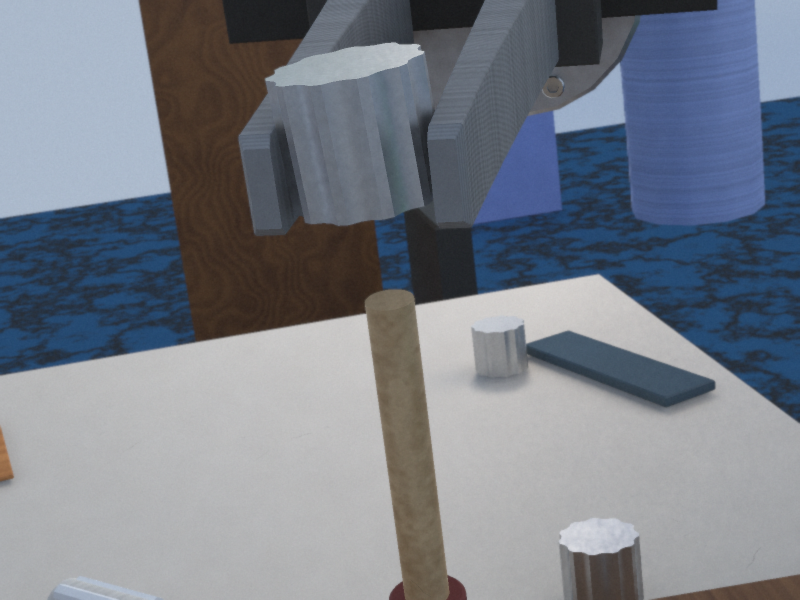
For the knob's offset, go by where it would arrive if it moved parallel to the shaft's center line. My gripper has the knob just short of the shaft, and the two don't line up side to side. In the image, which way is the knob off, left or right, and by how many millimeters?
Left, 0.7 mm
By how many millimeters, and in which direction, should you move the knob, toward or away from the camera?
1.3 mm away from the camera
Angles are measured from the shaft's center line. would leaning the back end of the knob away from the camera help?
no
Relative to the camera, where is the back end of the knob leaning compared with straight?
Away from the camera
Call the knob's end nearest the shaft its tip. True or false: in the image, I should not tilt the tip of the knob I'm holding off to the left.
False
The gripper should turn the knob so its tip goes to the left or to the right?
So the tip goes to the left.
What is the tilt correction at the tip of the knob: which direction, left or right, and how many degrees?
Left, 4°
